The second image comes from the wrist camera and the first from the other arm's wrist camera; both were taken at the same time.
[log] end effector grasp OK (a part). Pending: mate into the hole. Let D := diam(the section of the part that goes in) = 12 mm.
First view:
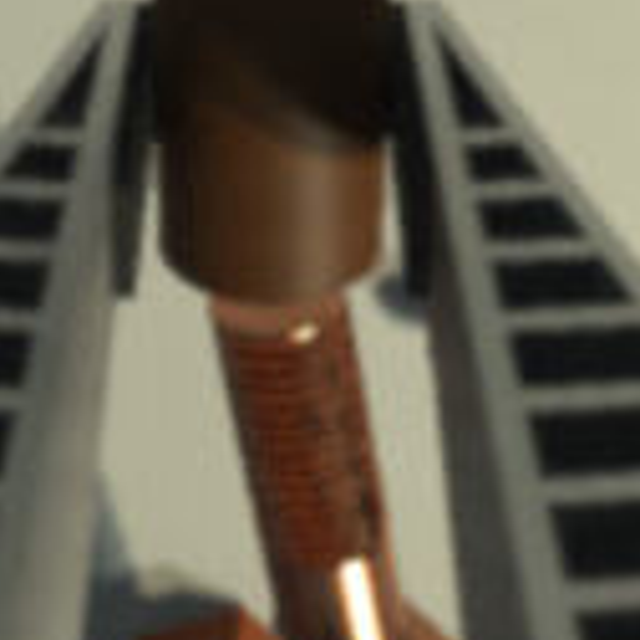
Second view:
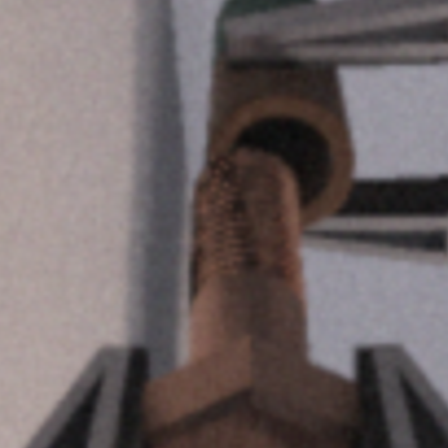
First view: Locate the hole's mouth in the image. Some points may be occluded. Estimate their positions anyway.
(270, 243)
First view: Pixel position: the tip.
(276, 294)
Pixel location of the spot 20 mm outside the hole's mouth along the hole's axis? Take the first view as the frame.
(270, 427)
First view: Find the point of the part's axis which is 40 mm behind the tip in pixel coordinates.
(341, 616)
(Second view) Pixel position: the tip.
(244, 191)
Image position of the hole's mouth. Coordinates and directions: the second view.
(280, 164)
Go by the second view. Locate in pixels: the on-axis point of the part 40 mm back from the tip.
(249, 386)
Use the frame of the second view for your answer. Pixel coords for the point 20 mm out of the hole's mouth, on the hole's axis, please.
(283, 222)
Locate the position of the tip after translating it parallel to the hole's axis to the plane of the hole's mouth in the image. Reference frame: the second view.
(244, 168)
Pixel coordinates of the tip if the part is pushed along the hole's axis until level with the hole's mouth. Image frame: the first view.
(276, 214)
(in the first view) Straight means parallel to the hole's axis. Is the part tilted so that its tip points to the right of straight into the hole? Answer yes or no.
no
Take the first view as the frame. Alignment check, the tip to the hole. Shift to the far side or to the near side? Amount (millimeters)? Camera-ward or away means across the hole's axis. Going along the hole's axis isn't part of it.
Near side, 4.2 mm
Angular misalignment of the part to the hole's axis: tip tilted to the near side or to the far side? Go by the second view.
Near side
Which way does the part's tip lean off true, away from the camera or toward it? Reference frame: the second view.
Toward
